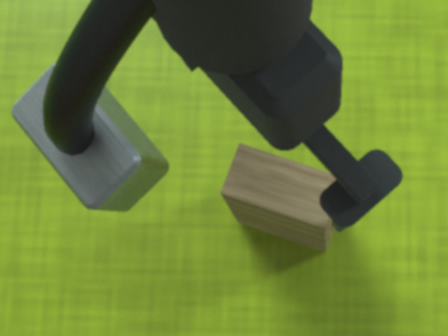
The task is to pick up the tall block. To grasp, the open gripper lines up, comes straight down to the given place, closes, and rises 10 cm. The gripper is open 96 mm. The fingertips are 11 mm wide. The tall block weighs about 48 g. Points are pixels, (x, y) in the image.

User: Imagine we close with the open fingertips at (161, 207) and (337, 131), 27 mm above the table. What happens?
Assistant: It slips out of the fingers as they lift.
